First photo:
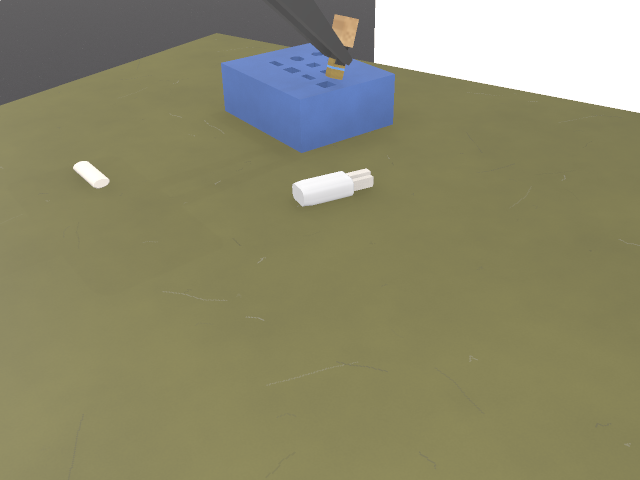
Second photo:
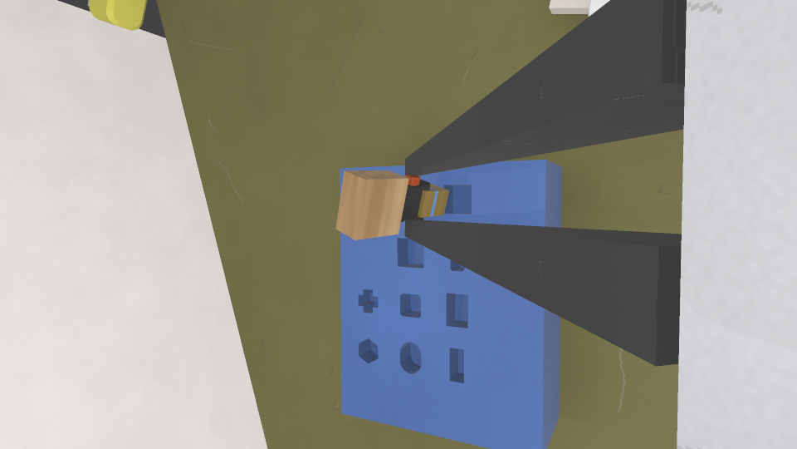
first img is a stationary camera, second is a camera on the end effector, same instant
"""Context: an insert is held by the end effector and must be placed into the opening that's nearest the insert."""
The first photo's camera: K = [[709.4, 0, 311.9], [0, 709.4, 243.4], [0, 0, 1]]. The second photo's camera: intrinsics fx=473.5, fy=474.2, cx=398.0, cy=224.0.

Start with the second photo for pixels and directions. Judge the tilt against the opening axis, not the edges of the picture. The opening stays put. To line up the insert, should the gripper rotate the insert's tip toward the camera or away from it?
Rotate the tip 18° away from the camera.
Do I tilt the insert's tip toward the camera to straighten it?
No.
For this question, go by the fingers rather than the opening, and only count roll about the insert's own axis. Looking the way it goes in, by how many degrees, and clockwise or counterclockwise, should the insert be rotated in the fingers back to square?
It should be rotated 18° counterclockwise back to square.
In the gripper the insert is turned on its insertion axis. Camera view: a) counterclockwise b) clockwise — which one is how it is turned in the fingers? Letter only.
b
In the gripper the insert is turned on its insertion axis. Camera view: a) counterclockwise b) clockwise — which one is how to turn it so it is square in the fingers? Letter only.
a
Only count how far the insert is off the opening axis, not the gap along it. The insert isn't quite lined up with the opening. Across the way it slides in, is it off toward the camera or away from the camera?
away
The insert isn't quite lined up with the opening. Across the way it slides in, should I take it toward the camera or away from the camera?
toward
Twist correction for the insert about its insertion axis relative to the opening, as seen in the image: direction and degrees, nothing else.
counterclockwise 17°
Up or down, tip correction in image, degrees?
Down 4°
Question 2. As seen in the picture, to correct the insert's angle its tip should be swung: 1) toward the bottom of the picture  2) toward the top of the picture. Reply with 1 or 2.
1
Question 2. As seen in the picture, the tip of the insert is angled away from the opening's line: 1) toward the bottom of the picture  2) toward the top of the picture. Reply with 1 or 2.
2
